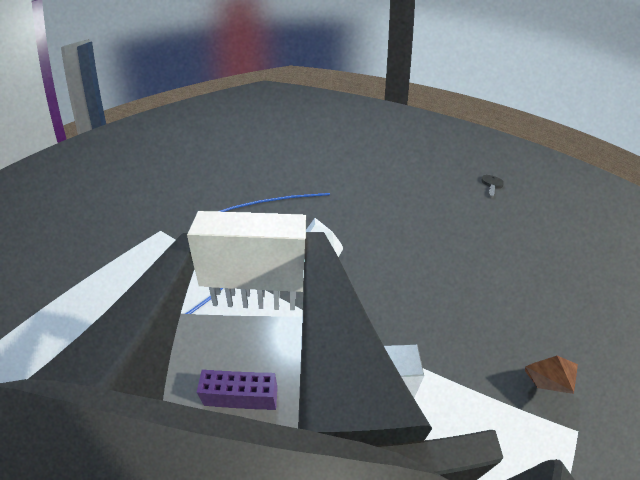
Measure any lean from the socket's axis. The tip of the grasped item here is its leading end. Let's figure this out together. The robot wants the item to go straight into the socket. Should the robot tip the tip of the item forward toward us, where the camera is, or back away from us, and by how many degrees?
Forward toward us, 3.4 degrees.
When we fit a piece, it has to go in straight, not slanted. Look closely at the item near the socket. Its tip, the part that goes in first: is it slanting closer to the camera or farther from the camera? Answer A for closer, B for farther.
B
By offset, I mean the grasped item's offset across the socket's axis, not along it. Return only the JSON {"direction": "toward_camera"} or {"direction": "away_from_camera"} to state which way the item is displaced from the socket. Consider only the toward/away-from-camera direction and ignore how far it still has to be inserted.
{"direction": "away_from_camera"}
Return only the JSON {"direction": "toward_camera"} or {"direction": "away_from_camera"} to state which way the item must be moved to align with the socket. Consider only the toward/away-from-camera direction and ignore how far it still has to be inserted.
{"direction": "toward_camera"}
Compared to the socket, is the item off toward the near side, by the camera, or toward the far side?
Toward the far side, 1.8 mm.
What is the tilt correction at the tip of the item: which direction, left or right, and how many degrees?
Right, 2.4°
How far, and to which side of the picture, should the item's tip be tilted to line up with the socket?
2.4° to the right
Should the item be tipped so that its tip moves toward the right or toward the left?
Its tip should move toward the right.
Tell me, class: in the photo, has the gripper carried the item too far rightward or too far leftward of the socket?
It has carried it too far rightward.
